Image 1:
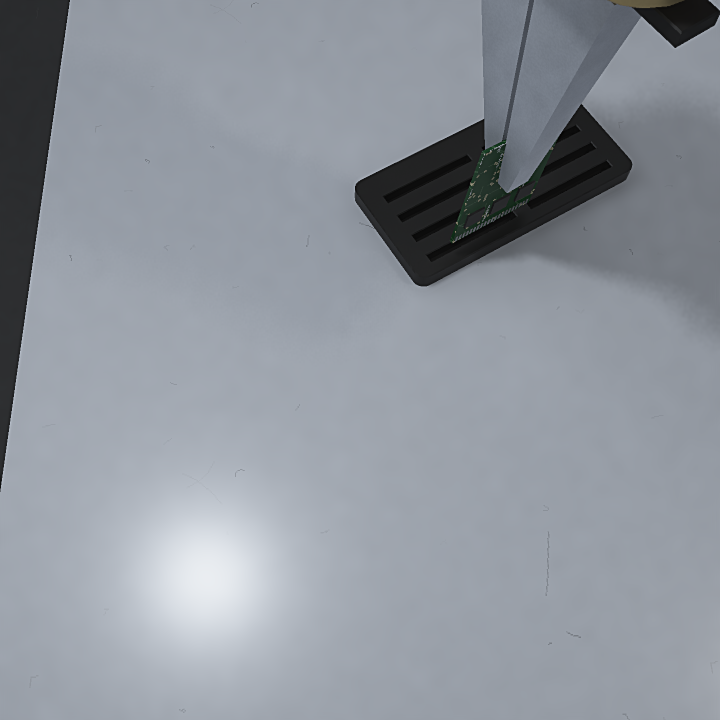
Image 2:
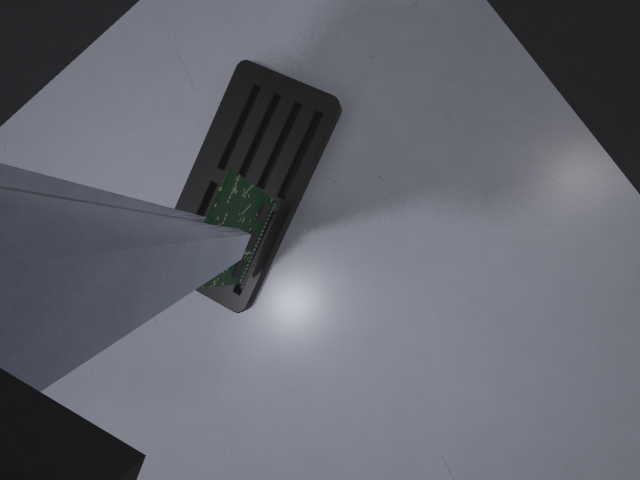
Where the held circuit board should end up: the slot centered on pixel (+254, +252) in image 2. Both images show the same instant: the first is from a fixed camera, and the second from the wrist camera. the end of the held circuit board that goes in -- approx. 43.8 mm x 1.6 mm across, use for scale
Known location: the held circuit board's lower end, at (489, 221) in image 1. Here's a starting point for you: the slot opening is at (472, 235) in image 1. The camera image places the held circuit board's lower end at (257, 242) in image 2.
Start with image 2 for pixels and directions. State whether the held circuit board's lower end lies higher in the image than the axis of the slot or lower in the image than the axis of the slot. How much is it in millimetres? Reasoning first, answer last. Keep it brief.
Leading end at (257, 242), slot at (254, 252)
Gap along the axis ≈ 7.7 mm
Pushed straight in, it lands at (263, 241)
Its miss has a component of 10.5 px up in the image
Scale that way ≈ 1.96 px/mm
Offset = 10.5 / 1.96 = 5.4 mm
Final answer: higher, 5.4 mm

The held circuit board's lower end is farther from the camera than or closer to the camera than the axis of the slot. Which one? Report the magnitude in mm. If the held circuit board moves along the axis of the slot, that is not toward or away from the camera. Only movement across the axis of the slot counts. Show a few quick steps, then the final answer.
Image 2: leading end at (257, 242), slot at (254, 252)
Image 1: leading end at (489, 221), slot at (472, 235)
Let g be the gap along the axis, d the offset away from image 2's camera, and s the offset downward in image 2
s ≈ -5.3 mm
In image 2 it looks -1.8 mm out along the axis: 0.37 g + 0.93 d + 0.03 s = -1.8
In image 1 it looks 7.4 mm out along the axis: 0.55 g + 0.23 d - 0.8 s = 7.4
Solving: g = 7.8 mm, d = -4.9 mm
Final answer: closer, 4.9 mm

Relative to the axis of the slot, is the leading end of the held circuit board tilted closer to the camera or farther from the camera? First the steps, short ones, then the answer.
If it were straight, the held circuit board would be seen about 21° from end-on
It's seen about 17° from end-on
Its tail end leans 21 - 17 = 4° closer to the camera, so its leading end points farther from the camera
Final answer: farther

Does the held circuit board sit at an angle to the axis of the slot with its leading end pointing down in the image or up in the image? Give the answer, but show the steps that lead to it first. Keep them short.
Leading end at (257, 242)
10 mm back along its center line: (251, 240)
If it were straight, that would be at (249, 242)
The difference has a component of 1.7 px up in the image
At about 2.16 px/mm, that's 1.7 / 2.16 = 0.8 mm
Its tail end leans asin(0.8 / 10) = 5° that way, so its leading end points down in the image
Final answer: down

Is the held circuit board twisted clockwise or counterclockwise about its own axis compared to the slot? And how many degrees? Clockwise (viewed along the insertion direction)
counterclockwise, 3°

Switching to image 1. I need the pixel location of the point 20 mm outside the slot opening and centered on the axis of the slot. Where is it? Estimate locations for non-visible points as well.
(478, 209)

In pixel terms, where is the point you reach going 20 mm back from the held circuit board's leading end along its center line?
(500, 194)

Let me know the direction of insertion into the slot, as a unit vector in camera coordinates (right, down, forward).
[-0.02, 0.42, 0.91]

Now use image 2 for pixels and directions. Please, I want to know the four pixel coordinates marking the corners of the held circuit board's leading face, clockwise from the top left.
(273, 200), (276, 202), (241, 283), (238, 282)

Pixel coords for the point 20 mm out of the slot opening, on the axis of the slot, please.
(238, 254)

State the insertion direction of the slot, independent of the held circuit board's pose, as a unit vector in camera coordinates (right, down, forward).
[0.20, 0.00, 0.98]

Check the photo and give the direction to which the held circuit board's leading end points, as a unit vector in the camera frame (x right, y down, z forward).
[0.14, 0.08, 0.99]

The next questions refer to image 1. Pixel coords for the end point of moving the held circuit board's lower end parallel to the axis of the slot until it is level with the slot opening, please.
(487, 231)

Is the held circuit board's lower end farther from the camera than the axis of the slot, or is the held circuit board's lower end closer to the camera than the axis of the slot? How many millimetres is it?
farther, 3.9 mm

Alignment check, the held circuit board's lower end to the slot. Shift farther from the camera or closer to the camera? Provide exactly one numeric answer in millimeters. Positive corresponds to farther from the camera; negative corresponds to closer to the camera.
-3.9
